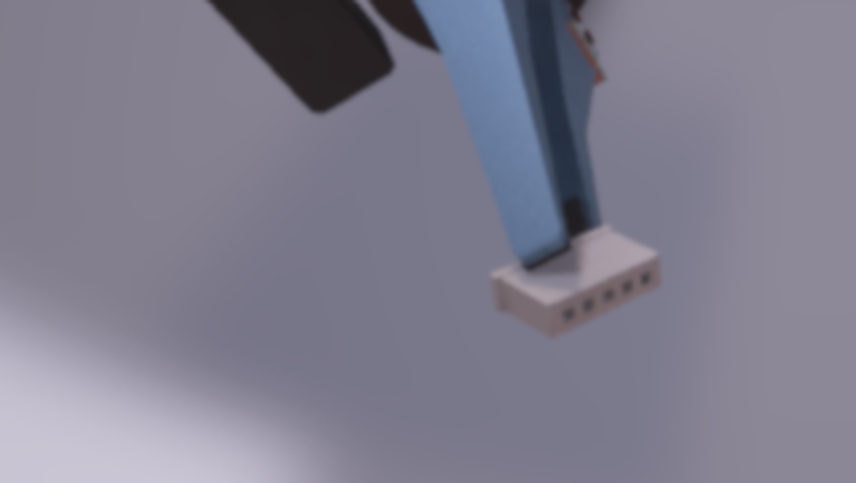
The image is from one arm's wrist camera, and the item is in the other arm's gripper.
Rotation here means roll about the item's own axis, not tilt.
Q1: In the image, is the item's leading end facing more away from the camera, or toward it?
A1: toward
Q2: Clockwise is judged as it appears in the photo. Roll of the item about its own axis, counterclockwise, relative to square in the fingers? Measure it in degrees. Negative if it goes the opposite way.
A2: -29
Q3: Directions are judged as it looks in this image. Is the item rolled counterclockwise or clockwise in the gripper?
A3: clockwise
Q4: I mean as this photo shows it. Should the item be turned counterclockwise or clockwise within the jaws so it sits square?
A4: counterclockwise
